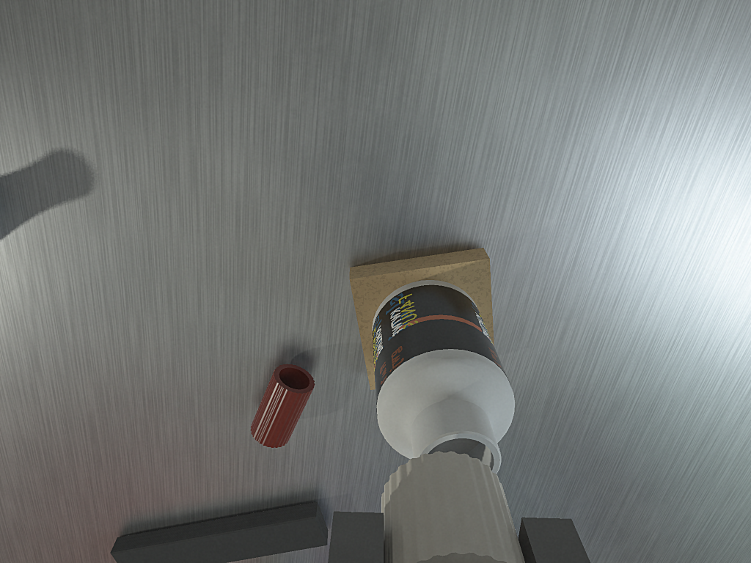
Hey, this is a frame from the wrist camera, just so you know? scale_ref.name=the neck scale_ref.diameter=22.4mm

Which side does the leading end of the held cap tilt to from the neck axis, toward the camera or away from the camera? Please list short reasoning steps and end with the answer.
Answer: If it were straight, the held cap would be seen about 50° from end-on
It's seen about 44° from end-on
Its rear end leans 50 - 44 = 6° toward the camera, so its leading end points away from the camera
Answer: Away
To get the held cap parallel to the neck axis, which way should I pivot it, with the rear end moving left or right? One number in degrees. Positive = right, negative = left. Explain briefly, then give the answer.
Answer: Leading end at (442, 500)
10 mm back along its center line: (447, 535)
If it were straight, that would be at (449, 538)
The difference has a component of 1.1 px left
At about 4.52 px/mm, that's 1.1 / 4.52 = 0.2 mm
Its rear end leans asin(0.2 / 10) = 1° that way, so its leading end points right
Answer: 1
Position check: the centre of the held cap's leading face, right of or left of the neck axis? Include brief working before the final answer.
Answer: Leading end at (442, 500), neck at (458, 465)
Gap along the axis ≈ 10.4 mm
Pushed straight on, it lands at (436, 467)
Its miss has a component of 22.1 px left
Scale that way ≈ 3.9 px/mm
Offset = 22.1 / 3.9 = 5.7 mm
Answer: Left
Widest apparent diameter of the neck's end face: 83 px
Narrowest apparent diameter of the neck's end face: 60 px
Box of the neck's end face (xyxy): [416, 433, 499, 494]
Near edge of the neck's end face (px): (452, 434)
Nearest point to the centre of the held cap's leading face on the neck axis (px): (466, 498)
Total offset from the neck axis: 5.7 mm
